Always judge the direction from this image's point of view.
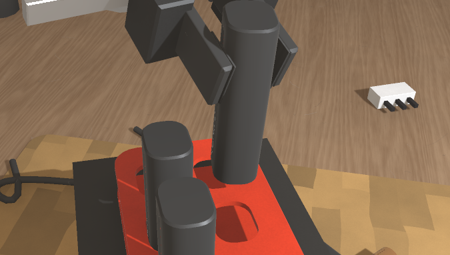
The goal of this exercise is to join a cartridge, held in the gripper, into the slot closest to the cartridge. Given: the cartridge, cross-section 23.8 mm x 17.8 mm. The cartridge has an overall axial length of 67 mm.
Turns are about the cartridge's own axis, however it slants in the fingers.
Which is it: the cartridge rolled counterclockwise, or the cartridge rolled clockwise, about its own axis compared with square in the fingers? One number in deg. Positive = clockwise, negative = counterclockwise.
26
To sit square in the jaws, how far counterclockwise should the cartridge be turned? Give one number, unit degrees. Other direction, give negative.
26
